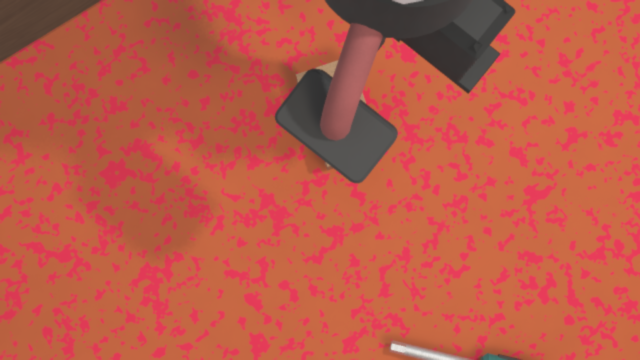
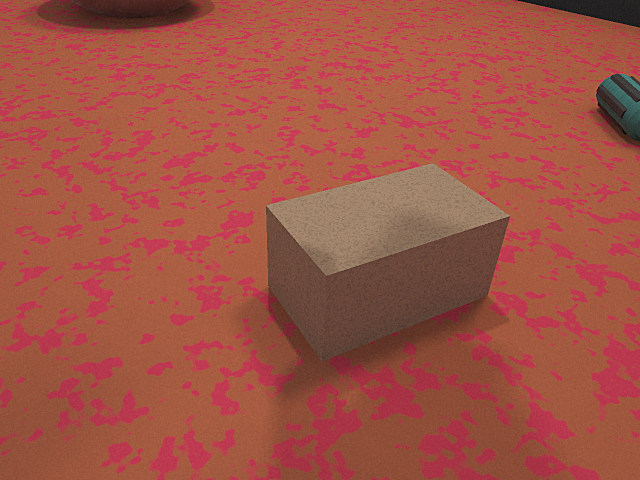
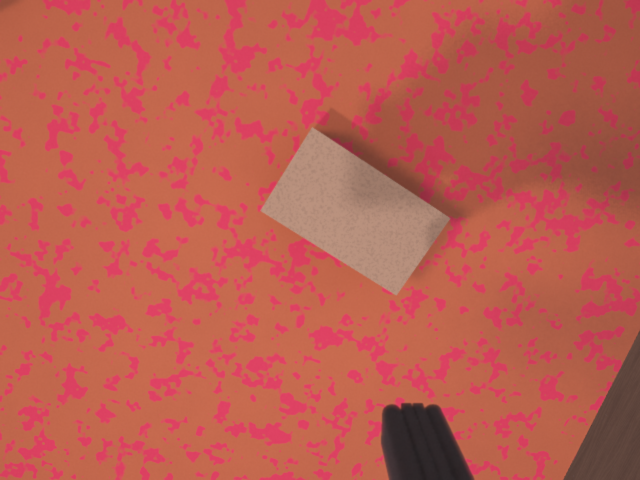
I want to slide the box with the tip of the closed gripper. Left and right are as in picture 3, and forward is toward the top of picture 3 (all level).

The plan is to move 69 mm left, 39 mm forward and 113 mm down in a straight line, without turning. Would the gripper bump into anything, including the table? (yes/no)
no
